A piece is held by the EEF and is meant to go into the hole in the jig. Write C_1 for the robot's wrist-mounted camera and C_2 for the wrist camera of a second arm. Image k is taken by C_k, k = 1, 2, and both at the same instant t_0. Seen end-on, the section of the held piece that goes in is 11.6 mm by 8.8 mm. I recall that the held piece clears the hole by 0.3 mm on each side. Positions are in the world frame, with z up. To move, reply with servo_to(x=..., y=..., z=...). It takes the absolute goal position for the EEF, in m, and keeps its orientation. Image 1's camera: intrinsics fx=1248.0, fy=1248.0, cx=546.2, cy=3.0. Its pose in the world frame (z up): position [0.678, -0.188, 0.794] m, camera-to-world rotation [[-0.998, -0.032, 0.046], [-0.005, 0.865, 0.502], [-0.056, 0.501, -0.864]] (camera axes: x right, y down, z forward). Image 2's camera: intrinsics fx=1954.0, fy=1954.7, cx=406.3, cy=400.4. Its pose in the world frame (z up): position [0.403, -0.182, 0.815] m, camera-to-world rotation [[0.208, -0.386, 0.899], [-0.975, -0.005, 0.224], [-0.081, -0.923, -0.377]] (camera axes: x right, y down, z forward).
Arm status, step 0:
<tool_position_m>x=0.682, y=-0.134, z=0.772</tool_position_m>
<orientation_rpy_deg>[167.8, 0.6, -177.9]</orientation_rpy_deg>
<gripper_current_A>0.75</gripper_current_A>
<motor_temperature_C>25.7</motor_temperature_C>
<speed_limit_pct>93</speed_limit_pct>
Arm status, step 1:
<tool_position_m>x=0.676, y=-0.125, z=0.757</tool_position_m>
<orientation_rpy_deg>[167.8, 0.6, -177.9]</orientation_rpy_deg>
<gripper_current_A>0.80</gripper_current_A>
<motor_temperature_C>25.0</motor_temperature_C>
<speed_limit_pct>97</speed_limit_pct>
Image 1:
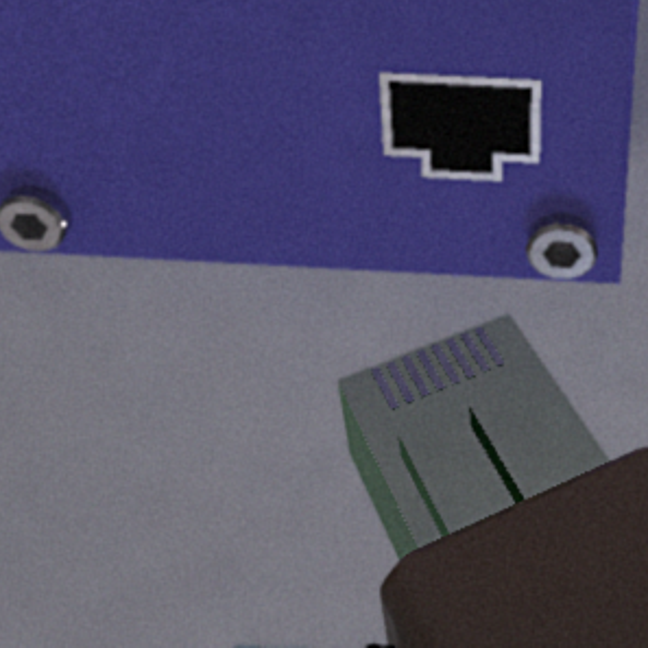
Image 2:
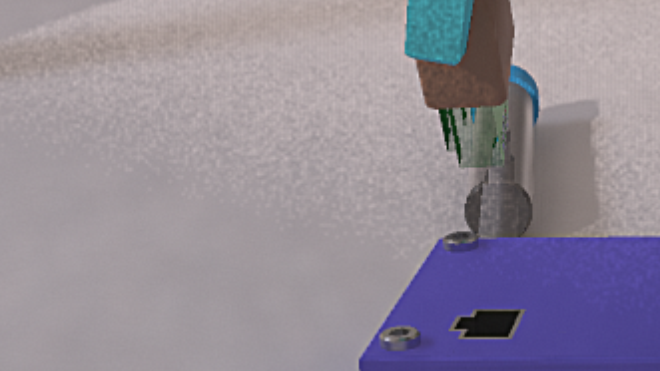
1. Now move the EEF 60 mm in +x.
servo_to(x=0.736, y=-0.125, z=0.757)
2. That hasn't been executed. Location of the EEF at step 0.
x=0.682, y=-0.134, z=0.772
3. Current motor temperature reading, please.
25.0 C
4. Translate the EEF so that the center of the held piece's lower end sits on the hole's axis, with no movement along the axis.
servo_to(x=0.677, y=-0.124, z=0.757)
